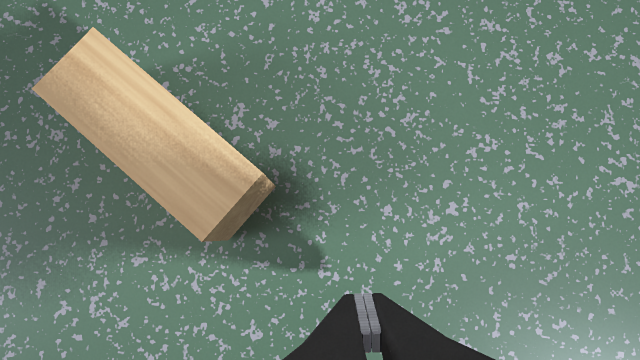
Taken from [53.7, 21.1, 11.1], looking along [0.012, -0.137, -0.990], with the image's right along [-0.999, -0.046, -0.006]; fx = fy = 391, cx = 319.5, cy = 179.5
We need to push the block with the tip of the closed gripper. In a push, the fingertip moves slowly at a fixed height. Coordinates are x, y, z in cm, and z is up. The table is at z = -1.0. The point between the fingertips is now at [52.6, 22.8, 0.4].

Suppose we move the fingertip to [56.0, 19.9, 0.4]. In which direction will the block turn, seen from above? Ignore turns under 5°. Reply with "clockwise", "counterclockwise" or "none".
none

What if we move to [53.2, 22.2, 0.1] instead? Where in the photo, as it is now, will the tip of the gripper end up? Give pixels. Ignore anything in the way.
[340, 275]
